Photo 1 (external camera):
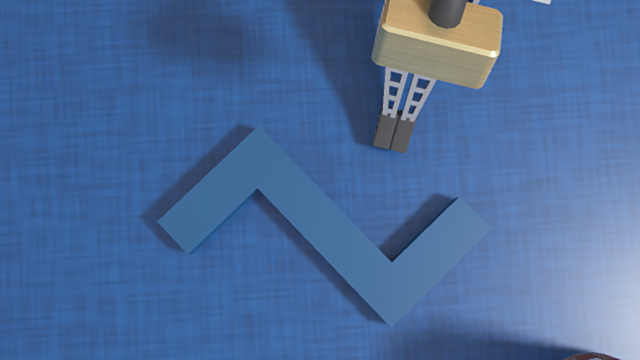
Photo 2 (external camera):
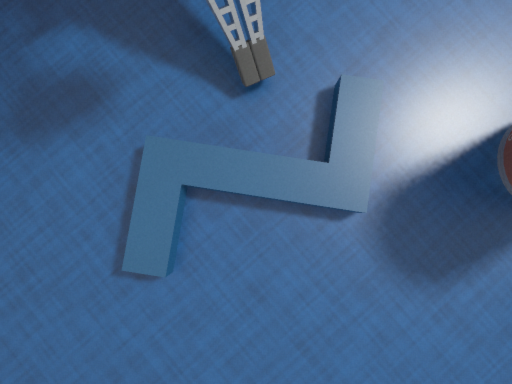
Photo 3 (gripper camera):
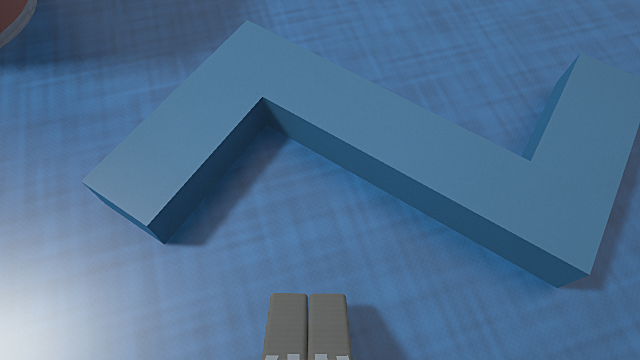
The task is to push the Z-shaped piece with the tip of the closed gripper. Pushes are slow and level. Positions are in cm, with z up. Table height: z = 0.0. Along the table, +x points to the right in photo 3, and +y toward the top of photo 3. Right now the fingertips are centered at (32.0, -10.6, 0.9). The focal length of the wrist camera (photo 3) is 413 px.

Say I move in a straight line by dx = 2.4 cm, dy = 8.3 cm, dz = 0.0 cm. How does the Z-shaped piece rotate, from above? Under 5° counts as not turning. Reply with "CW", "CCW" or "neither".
CW

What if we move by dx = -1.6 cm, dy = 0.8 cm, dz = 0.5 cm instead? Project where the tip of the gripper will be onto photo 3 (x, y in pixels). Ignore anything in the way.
(250, 272)

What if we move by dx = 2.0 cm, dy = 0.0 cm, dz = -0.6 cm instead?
(375, 310)
